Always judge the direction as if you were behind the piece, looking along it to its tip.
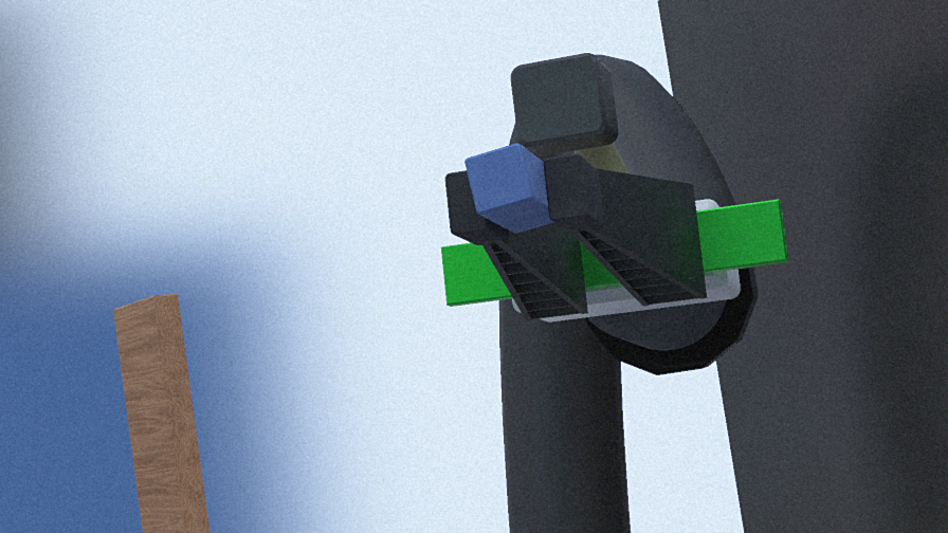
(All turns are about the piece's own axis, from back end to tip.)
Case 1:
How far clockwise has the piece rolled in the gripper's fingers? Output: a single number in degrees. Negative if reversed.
8
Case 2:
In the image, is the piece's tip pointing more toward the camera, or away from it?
Toward
